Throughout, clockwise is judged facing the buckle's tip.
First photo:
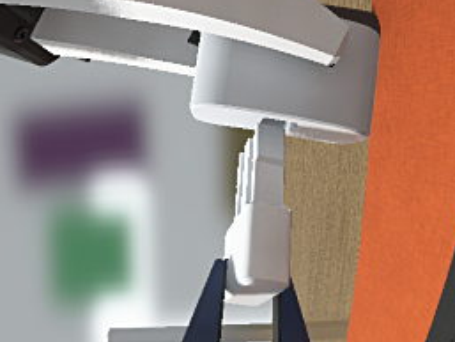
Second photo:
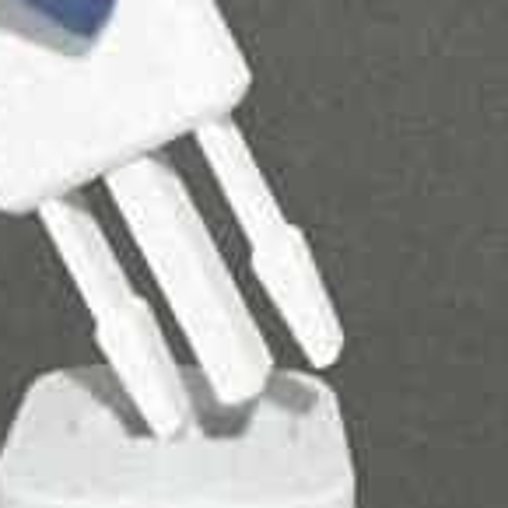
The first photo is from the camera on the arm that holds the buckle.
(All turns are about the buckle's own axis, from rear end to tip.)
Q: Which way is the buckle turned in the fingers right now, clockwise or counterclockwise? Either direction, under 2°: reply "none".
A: counterclockwise
